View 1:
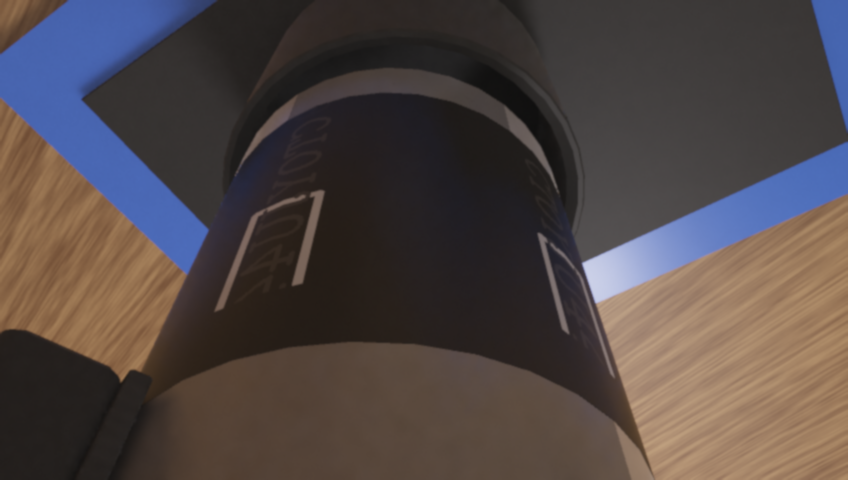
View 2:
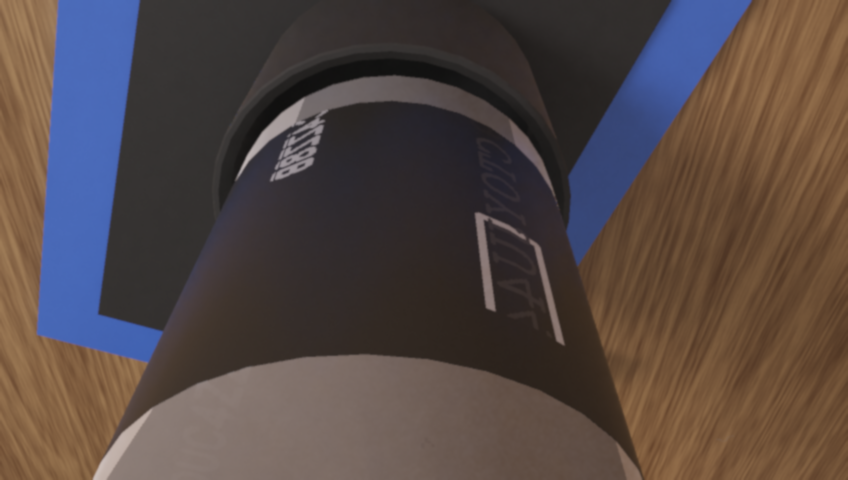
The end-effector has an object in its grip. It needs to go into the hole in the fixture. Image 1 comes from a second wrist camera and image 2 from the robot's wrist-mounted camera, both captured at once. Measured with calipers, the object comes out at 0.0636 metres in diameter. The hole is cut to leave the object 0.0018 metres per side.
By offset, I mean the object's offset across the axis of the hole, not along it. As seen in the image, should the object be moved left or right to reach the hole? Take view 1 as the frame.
Right
